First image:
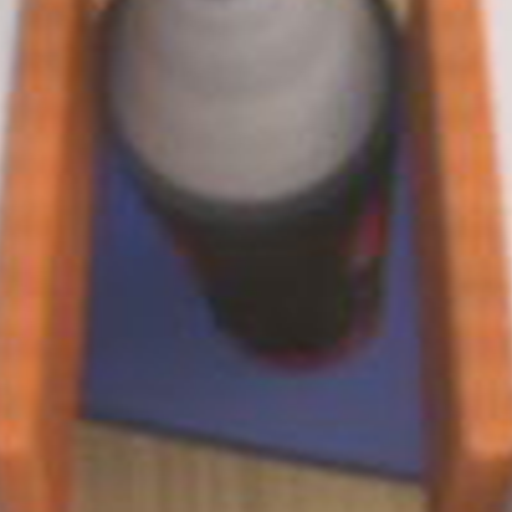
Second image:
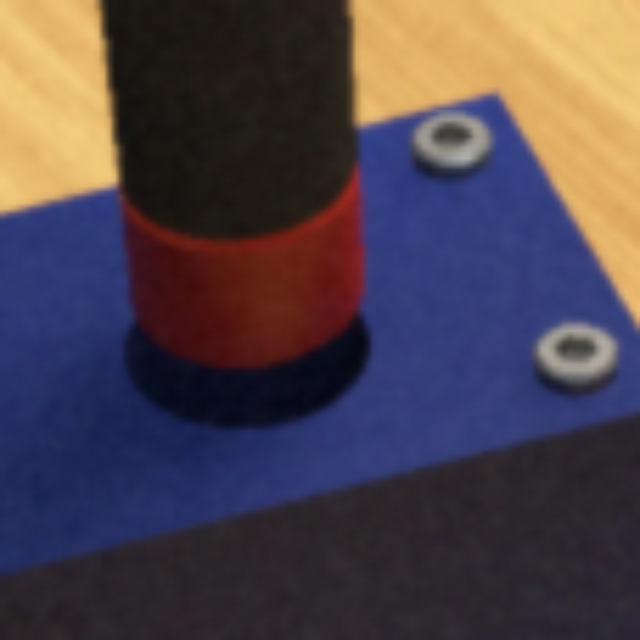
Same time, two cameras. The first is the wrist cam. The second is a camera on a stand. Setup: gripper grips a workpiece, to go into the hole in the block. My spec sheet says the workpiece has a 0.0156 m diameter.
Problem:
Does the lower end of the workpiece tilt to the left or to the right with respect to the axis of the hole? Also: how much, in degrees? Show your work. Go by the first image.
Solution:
Lower end at [297, 288]
50 mm back along its center line: [276, 198]
If it were straight, that would be at [303, 199]
The difference has a component of 26.7 px to the left
At about 14.89 px/mm, that's 26.7 / 14.89 = 1.8 mm
Its top leans asin(1.8 / 50) = 2° that way, so its lower end points to the right
Final answer: Right, 2 degrees

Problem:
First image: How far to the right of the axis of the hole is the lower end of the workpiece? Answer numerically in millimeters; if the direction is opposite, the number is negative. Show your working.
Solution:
Lower end at [297, 288], hole at [296, 291]
Gap along the axis ≈ 4.3 mm
Pushed straight in, it lands at [297, 294]
Its miss has a component of 0.7 px to the right
Scale that way ≈ 10.51 px/mm
Offset = 0.7 / 10.51 = 0.1 mm
Final answer: 0.1

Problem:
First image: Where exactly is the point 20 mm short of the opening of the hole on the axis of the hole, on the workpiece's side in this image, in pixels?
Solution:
[298, 263]

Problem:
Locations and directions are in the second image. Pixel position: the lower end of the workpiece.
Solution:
[248, 298]

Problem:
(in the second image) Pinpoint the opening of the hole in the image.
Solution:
[246, 346]

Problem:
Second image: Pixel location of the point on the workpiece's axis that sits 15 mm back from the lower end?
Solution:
[233, 116]

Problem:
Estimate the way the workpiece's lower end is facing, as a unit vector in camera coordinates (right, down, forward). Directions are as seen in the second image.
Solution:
[0.10, 0.58, 0.81]

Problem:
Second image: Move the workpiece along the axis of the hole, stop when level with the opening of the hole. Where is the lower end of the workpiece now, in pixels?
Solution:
[250, 348]

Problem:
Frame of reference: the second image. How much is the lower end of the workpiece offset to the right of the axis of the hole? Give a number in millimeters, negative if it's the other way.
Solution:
0.2

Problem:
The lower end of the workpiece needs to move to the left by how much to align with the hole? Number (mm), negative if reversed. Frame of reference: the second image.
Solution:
0.2
